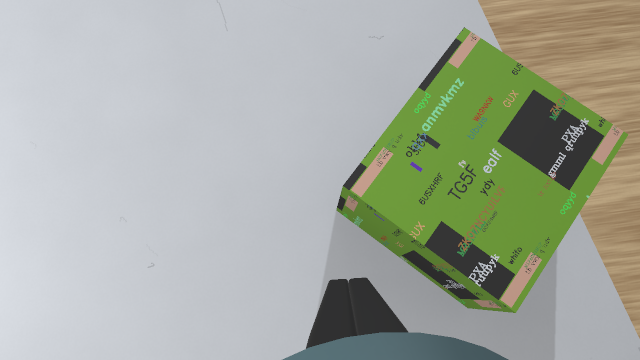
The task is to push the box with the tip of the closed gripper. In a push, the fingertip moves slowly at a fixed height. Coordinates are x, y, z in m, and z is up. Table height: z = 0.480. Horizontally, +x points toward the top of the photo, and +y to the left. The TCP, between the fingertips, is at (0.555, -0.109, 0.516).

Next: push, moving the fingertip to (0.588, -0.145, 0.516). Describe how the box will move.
It slides along with almost no turn.

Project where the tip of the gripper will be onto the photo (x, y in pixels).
(465, 177)

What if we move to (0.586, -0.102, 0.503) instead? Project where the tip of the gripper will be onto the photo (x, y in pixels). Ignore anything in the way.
(322, 192)

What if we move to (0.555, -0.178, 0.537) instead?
(635, 289)

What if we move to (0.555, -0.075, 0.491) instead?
(240, 290)
